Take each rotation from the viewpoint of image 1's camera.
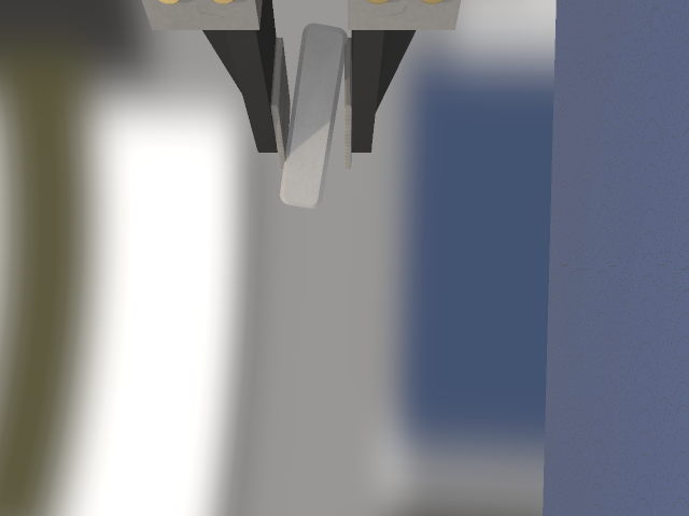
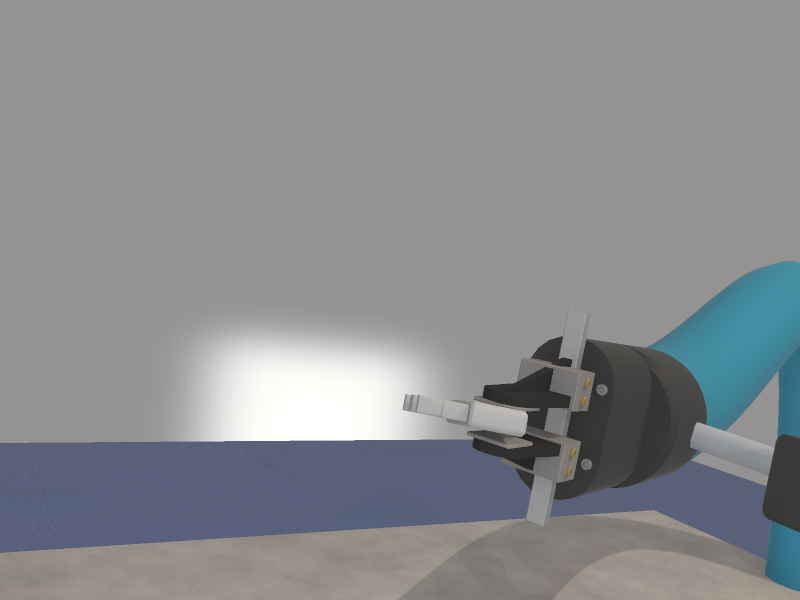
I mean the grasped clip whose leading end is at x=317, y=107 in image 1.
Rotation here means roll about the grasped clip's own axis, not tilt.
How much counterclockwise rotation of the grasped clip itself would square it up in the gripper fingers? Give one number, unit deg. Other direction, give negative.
+10

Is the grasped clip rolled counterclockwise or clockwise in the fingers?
Clockwise
